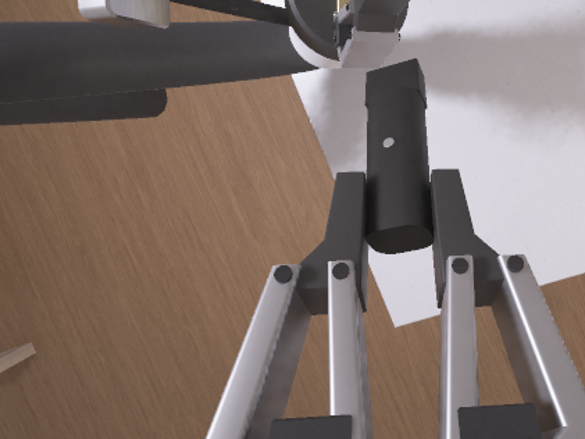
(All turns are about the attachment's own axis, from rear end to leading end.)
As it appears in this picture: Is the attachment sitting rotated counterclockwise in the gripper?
Yes
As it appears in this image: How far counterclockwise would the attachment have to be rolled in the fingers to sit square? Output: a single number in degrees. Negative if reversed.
-18.6
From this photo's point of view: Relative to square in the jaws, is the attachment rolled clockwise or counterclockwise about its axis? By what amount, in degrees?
18.6° counterclockwise
